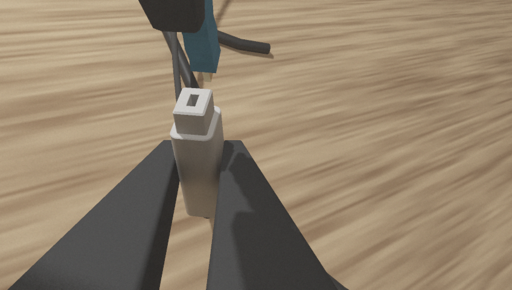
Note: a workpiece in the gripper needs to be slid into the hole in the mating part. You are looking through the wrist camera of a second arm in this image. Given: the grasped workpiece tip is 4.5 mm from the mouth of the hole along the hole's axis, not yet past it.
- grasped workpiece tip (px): (209, 75)
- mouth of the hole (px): (192, 100)
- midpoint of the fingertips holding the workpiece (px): (190, 7)
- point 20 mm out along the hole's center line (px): (180, 18)
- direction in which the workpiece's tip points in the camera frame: [0.04, 0.47, 0.88]
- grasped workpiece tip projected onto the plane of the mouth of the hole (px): (211, 91)
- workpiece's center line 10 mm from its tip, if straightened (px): (204, 35)
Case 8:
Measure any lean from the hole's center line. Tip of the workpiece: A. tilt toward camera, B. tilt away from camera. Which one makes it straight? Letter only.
A
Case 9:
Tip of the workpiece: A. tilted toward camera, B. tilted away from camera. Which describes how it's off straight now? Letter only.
B
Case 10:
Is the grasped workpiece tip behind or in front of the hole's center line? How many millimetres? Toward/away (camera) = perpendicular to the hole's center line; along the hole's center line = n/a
2 mm behind
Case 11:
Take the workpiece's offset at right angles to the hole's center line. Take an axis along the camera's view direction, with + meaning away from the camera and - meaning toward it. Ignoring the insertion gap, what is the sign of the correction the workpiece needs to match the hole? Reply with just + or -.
-
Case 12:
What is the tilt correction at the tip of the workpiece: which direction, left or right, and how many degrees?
Left, 4°
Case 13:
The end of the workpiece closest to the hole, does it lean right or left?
It leans right.
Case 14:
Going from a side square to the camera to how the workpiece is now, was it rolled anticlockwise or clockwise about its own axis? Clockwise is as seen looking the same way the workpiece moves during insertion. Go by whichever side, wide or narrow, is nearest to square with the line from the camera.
clockwise
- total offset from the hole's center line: 5 mm
